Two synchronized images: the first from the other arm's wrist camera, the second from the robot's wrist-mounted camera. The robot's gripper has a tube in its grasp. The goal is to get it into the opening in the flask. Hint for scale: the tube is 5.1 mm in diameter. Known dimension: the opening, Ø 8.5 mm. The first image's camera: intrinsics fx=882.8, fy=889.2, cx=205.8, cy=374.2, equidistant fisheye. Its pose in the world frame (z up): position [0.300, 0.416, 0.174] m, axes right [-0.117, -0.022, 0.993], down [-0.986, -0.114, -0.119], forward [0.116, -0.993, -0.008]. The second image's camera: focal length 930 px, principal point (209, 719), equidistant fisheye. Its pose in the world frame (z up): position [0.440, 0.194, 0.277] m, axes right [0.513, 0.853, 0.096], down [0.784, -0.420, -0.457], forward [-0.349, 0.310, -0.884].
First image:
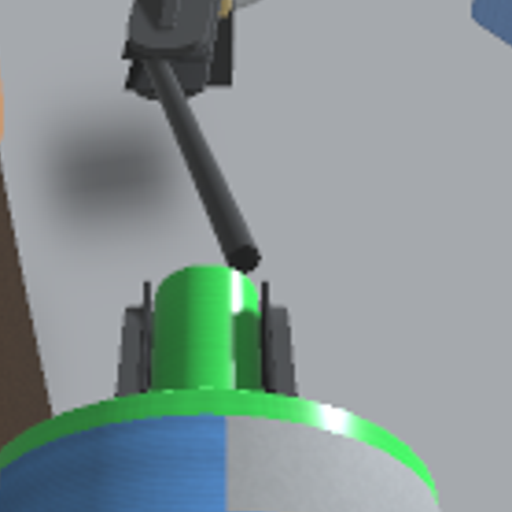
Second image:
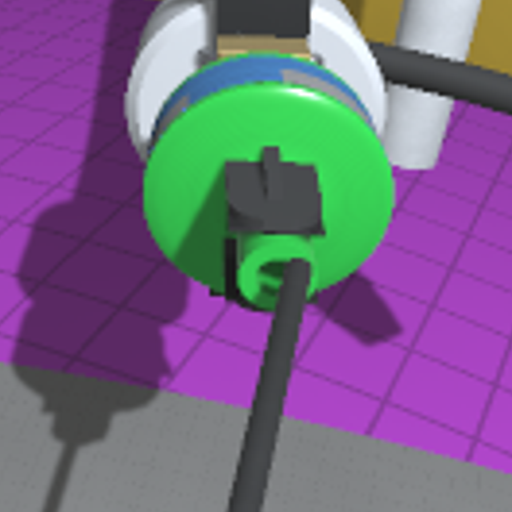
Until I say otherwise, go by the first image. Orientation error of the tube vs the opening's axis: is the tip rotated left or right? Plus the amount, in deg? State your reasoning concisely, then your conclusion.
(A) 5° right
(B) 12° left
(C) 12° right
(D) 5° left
Tip at (244, 260)
50 mm back along its center line: (182, 120)
If it were straight, that would be at (235, 73)
The difference has a component of 55.0 px left
At about 5.26 px/mm, that's 55.0 / 5.26 = 10.5 mm
Its tail end leans asin(10.5 / 50) = 12° that way, so its tip points right
Final answer: C
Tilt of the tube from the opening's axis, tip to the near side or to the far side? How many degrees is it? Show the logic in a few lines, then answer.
Tip at (244, 260)
50 mm back along its center line: (182, 120)
If it were straight, that would be at (235, 73)
The difference has a component of 39.9 px to the far side
At about 4.32 px/mm, that's 39.9 / 4.32 = 9.2 mm
Its tail end leans asin(9.2 / 50) = 11° that way, so its tip points to the near side
Final answer: 11° to the near side
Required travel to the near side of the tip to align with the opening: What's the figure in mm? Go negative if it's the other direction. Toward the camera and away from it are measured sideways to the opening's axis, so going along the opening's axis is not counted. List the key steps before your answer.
The first image: tip at (244, 260), opening at (206, 301)
The second image: tip at (298, 267), opening at (277, 278)
Let g be the gap along the axis, d the offset away from the first image's camera, and s the offset to the right in the first image
s ≈ 5.6 mm
In the first image it looks 6.0 mm out along the axis: 0.73 g - 0.68 d + 0.02 s = 6.0
In the second image it looks 4.0 mm across the axis (right is positive): -0.98 d + 0.18 s = 4.0
Solving: g = 5.2 mm, d = -3.1 mm
Final answer: -3.1
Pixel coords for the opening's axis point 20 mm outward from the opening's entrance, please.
(206, 209)
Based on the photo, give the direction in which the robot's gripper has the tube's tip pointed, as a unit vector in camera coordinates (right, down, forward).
[0.20, 0.64, -0.74]
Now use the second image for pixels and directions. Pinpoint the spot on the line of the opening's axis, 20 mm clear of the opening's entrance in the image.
(283, 334)
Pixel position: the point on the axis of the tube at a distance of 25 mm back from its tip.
(277, 362)
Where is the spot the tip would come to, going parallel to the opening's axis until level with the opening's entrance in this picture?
(296, 254)
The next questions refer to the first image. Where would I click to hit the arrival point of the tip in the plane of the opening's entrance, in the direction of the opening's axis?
(245, 286)
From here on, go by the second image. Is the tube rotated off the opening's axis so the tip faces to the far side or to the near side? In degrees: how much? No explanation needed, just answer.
10° to the near side
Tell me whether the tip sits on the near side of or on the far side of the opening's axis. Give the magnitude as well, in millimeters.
4.9 mm to the near side
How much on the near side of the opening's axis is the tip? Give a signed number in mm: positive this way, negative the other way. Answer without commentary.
4.9
